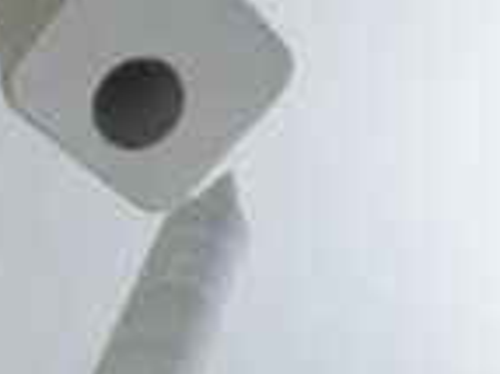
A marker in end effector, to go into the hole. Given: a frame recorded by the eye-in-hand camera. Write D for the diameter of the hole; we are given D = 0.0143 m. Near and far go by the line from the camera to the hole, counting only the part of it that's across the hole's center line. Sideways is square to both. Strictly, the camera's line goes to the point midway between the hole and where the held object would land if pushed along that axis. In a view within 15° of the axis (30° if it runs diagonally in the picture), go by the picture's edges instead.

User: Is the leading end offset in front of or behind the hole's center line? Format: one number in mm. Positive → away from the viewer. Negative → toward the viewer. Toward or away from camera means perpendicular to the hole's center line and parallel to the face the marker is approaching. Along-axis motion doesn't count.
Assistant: +4.8

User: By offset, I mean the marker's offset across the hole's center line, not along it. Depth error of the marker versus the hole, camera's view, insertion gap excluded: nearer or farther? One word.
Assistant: farther

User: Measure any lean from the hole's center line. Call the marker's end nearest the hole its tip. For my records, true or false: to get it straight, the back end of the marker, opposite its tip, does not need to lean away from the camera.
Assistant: False
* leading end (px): [229, 173]
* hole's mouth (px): [138, 104]
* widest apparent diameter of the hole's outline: 99 px
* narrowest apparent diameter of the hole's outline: 86 px
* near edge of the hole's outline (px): [116, 65]
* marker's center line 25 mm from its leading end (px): [201, 248]
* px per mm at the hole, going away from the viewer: 6.1
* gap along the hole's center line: 27.2 mm
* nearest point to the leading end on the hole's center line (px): [171, 172]
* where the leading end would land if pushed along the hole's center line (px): [190, 106]
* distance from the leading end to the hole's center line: 8.1 mm
